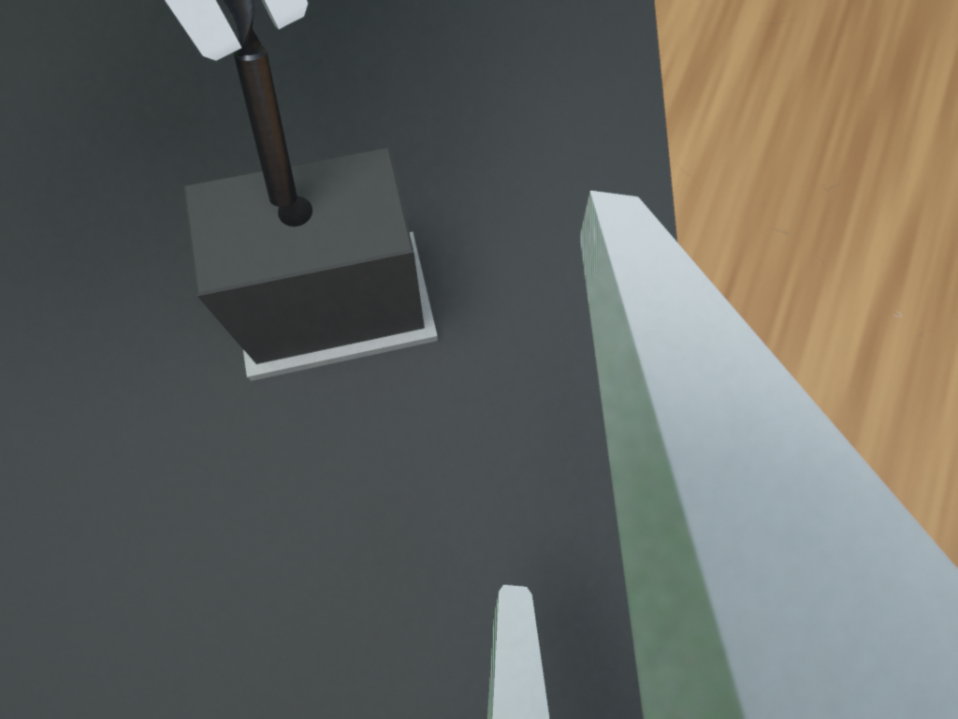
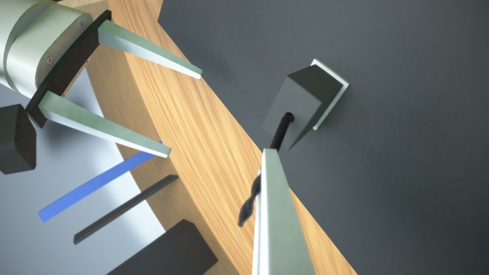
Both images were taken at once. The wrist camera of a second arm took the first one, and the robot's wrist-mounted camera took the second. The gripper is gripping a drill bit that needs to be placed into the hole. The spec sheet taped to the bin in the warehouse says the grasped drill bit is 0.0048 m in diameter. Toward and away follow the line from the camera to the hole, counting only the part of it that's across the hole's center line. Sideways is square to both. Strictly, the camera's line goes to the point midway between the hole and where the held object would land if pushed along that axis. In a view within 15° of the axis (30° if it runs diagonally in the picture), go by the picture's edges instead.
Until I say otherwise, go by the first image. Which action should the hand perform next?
Tilt the drill bit's tail end 8.9 degrees left and 18.8 degrees to the near side, pivoting on its leading end. Shift the drill bit 1.1 mm right. Then guide it straight in.
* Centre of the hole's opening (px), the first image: (295, 211)
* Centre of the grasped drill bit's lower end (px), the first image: (283, 200)
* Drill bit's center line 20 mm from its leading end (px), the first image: (260, 95)
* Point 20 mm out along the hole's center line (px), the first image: (266, 144)
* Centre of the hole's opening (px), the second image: (289, 117)
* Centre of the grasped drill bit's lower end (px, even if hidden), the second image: (286, 118)
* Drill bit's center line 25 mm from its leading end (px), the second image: (272, 153)
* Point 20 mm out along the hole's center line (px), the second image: (268, 132)
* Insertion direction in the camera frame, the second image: [0.64, -0.42, 0.64]
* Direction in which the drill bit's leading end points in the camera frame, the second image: [0.39, -0.67, 0.63]
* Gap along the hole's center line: 4.0 mm
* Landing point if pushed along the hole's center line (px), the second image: (290, 116)
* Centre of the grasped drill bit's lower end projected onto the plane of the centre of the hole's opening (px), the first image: (289, 212)
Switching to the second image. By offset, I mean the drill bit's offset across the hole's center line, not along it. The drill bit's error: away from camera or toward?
Toward the camera.
